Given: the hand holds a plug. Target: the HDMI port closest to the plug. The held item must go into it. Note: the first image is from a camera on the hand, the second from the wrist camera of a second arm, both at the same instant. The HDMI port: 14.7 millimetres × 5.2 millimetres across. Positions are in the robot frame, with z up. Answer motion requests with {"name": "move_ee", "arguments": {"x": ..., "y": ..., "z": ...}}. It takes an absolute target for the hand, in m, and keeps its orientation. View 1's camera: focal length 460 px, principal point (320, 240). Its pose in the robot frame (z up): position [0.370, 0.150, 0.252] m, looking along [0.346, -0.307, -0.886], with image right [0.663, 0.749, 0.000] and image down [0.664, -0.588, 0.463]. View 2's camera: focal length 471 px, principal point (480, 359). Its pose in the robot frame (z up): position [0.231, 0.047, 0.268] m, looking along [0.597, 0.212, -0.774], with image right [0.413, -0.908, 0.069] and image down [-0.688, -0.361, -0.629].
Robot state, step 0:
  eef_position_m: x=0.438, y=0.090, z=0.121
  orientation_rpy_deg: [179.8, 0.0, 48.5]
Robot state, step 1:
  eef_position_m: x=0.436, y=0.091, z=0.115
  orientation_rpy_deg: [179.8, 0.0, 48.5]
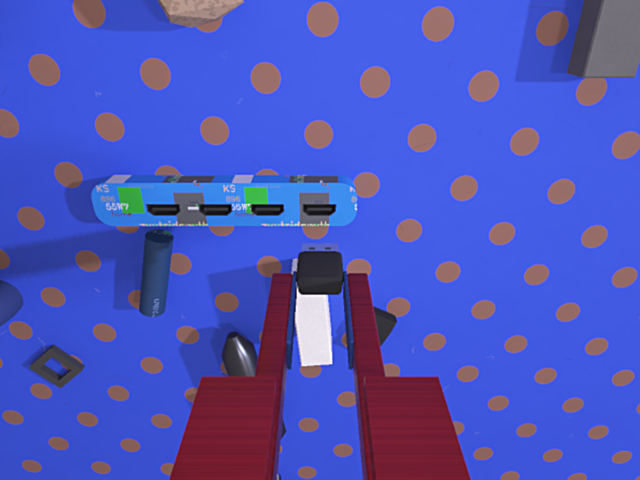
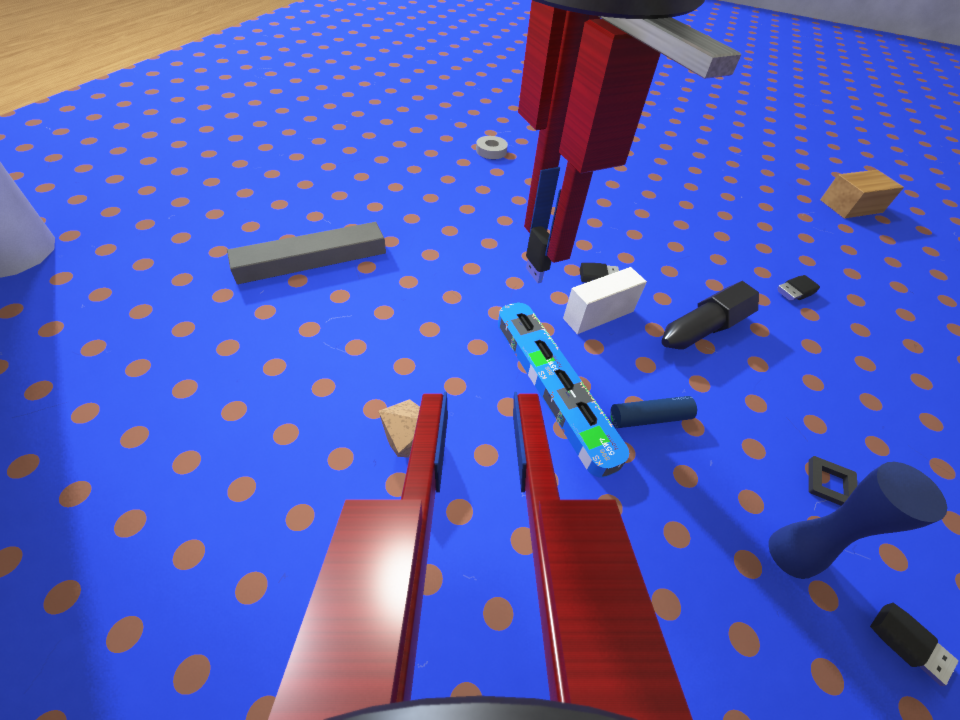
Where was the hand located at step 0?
x=0.438, y=0.090, z=0.121
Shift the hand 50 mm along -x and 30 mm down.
{"name": "move_ee", "arguments": {"x": 0.386, "y": 0.091, "z": 0.085}}
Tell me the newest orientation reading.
[179.8, 0.0, 48.5]
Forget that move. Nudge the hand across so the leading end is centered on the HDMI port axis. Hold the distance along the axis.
{"name": "move_ee", "arguments": {"x": 0.436, "y": 0.091, "z": 0.115}}
